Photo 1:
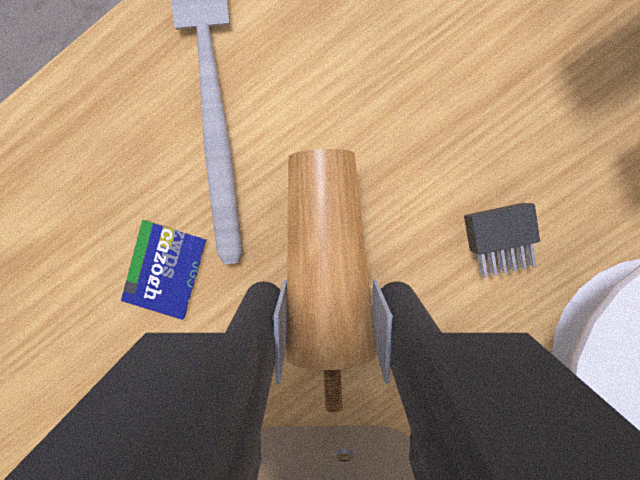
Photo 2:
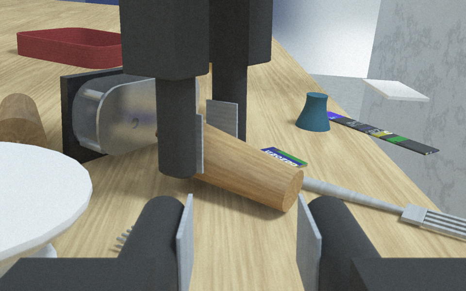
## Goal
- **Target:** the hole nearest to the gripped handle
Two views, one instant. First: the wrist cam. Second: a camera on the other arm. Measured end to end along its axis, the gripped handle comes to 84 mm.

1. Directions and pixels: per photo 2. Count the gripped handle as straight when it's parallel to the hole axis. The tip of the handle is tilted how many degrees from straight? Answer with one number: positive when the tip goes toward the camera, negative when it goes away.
+4°
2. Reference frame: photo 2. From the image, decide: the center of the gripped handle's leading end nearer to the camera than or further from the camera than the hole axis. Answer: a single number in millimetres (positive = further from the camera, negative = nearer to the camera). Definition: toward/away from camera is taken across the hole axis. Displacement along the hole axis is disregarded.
3.6
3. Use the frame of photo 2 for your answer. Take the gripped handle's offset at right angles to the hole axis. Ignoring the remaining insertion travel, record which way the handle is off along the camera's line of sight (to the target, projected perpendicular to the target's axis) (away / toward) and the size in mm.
Away, 3.6 mm
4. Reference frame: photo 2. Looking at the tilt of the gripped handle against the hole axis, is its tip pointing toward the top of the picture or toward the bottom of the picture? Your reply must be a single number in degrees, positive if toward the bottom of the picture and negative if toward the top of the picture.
-5
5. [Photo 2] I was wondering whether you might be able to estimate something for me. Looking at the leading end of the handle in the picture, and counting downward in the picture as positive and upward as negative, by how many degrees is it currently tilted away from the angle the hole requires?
-5°
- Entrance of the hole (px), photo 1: (344, 454)
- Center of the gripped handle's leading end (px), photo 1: (334, 409)
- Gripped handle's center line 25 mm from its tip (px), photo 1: (330, 334)
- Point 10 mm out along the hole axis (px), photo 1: (343, 426)
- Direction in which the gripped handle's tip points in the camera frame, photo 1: [0.05, 1.00, 0.02]
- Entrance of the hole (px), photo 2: (134, 123)
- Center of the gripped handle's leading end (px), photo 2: (158, 132)
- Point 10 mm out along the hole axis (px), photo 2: (148, 127)
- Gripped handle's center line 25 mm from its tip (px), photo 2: (194, 147)
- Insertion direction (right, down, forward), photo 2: [-0.84, -0.25, 0.48]
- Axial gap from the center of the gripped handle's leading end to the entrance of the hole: 14.8 mm
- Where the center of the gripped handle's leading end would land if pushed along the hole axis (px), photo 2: (138, 125)
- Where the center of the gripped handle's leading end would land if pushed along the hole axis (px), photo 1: (334, 450)
